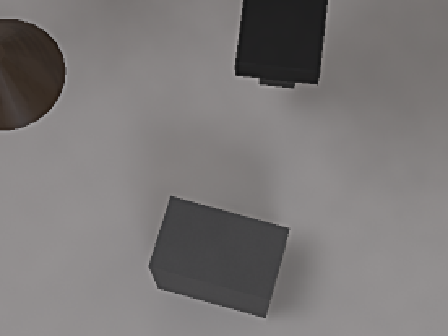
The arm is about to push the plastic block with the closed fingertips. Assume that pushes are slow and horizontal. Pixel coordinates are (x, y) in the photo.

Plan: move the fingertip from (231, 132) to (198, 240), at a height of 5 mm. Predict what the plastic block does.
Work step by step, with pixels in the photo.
In the photo, it goes mostly down.
The center of mass is at (220, 260). Projected to the push's height, it's at (220, 268).
The push's line passes left of the center of mass.
Pushing down, left of the center of mass, turns it counterclockwise.
Answer: It slides, and turns counterclockwise by about 30° (seen from above).
